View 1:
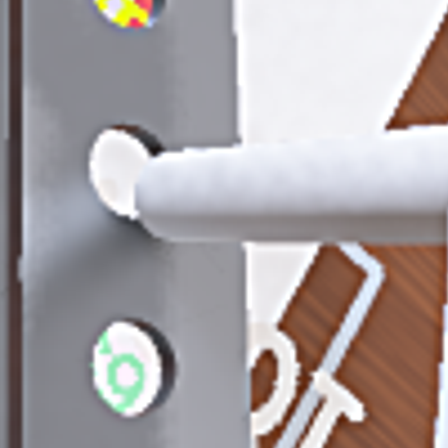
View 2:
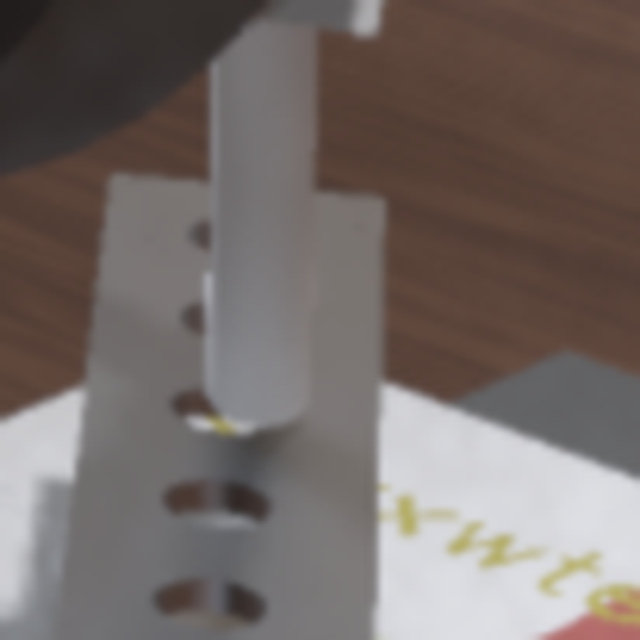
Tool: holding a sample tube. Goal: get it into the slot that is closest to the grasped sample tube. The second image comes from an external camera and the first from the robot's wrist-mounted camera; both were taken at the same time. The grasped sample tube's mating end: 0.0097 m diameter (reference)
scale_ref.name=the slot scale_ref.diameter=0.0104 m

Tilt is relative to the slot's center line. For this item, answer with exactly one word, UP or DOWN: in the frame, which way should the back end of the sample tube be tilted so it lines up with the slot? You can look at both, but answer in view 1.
UP

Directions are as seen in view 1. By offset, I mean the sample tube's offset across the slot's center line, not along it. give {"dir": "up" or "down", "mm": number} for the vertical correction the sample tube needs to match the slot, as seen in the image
{"dir": "up", "mm": 4.1}

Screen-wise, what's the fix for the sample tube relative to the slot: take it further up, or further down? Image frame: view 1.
Take it further up on the screen.

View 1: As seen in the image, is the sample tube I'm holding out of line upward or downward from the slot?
downward

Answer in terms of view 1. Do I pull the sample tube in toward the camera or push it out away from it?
Pull it in toward the camera, 1.9 mm.

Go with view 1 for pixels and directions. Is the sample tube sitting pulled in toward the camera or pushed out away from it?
Pushed out away from the camera, 1.9 mm.

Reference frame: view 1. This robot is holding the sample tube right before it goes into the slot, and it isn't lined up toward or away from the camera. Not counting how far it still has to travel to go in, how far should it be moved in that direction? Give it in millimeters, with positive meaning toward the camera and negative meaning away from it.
+1.9 mm

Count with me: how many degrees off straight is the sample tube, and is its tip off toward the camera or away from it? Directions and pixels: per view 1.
7 degrees, away from the camera.
